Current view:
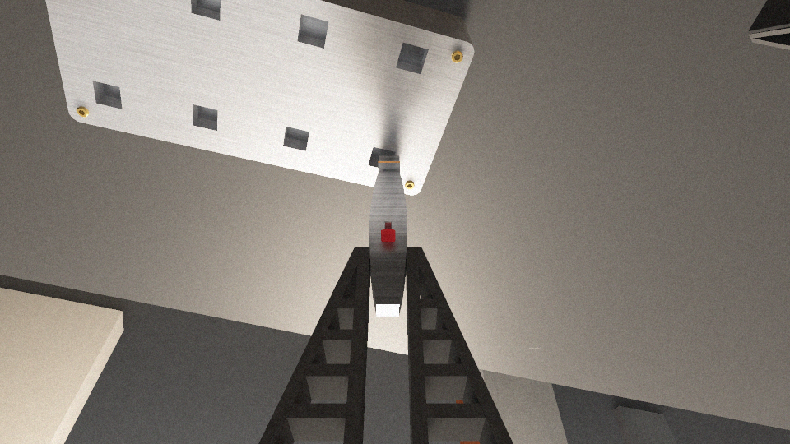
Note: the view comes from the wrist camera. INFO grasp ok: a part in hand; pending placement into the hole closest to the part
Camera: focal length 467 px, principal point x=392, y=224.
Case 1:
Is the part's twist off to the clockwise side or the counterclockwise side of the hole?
counterclockwise

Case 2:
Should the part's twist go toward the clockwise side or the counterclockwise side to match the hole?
clockwise

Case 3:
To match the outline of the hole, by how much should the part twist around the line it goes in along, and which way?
Clockwise, 15°.

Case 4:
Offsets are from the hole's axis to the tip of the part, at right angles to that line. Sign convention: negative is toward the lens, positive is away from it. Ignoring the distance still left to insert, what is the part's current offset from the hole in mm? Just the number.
1.8

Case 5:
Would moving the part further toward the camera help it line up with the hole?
Yes

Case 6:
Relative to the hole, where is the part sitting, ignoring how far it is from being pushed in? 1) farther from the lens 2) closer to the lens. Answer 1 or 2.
1

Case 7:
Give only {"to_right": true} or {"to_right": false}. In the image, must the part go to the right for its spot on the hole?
{"to_right": false}
